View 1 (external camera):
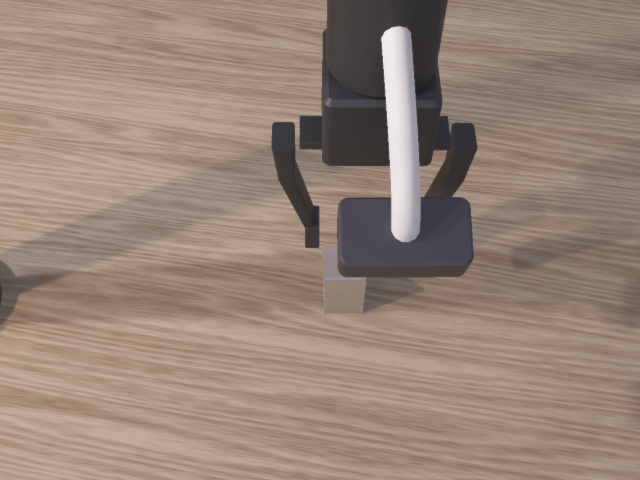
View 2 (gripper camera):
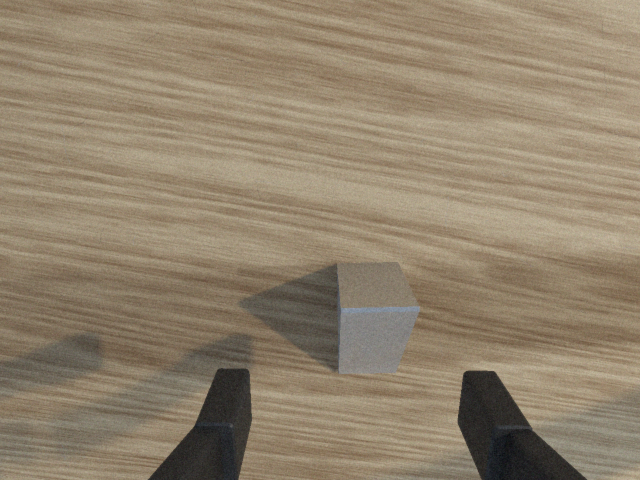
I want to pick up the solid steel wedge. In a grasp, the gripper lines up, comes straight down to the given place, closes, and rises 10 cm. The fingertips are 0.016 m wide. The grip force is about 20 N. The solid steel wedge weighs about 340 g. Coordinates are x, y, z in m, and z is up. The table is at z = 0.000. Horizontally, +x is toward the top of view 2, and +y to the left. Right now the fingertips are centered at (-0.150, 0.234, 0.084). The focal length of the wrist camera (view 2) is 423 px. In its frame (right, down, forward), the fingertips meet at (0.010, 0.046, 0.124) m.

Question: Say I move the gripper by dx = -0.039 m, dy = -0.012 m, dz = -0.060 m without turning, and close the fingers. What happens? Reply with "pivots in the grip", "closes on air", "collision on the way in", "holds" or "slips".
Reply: closes on air
